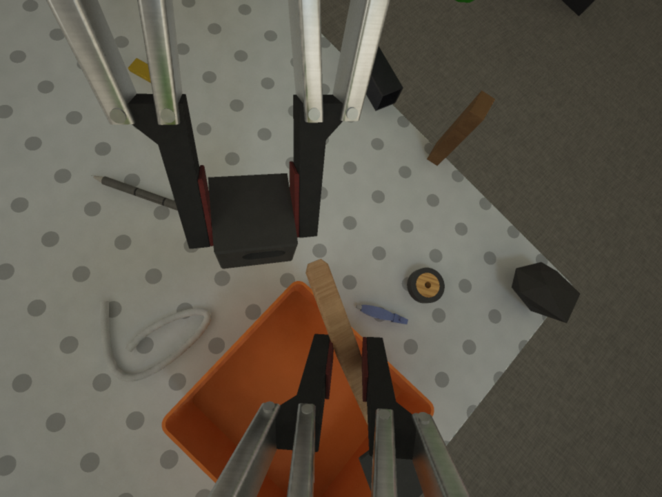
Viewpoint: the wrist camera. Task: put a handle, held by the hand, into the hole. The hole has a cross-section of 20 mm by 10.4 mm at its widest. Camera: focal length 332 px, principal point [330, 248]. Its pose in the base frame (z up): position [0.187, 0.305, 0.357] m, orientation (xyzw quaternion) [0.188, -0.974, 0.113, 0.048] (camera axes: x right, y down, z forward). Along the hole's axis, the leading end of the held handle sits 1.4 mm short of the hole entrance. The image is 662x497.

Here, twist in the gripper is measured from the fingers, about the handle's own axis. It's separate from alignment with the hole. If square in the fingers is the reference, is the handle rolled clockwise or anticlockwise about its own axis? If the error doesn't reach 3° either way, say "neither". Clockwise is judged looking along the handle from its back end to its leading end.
clockwise

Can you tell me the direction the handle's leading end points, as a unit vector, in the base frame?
[0.67, -0.72, 0.18]

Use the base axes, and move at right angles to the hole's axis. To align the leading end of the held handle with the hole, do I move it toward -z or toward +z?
+z

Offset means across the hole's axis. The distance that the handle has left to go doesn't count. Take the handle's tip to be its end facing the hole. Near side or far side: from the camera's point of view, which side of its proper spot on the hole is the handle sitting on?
Far side

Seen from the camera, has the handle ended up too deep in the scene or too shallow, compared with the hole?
Too deep

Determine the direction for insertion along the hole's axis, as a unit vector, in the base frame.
[0.50, -0.86, -0.09]

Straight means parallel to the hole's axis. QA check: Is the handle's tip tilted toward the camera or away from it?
The tip is tilted 16° toward the camera.

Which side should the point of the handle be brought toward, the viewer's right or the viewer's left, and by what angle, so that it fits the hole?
The viewer's right, 12°

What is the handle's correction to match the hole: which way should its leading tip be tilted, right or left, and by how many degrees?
Right, 12 degrees

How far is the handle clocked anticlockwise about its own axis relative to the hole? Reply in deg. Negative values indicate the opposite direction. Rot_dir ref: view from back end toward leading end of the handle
-10

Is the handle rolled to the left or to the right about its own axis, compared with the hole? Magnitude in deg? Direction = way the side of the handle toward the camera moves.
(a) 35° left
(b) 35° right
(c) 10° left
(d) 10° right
d
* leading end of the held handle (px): [314, 261]
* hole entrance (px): [264, 255]
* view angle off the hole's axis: 74°
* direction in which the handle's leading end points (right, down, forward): [-0.34, -0.94, -0.04]
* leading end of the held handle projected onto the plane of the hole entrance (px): [313, 258]
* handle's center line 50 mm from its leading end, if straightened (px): [330, 357]
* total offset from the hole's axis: 32 mm
